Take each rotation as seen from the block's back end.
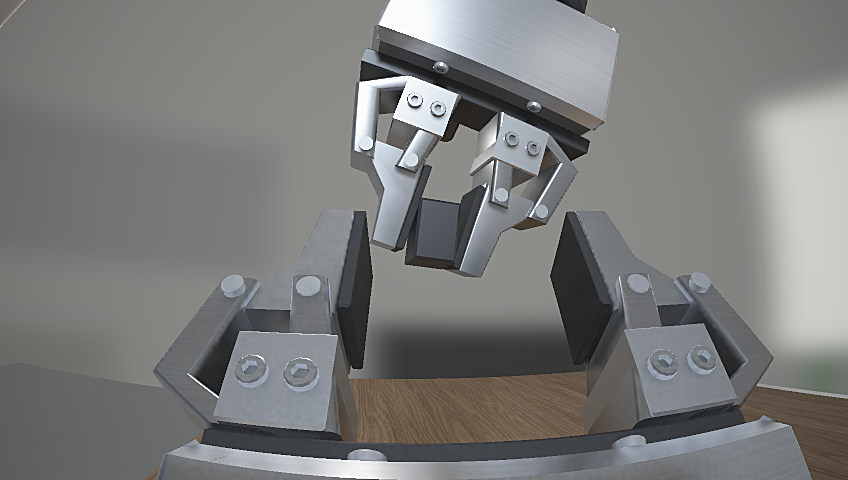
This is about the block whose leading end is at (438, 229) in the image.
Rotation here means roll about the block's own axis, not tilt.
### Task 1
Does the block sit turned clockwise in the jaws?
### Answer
Yes

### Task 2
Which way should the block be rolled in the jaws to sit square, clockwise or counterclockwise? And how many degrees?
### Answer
Counterclockwise, 11.7 degrees
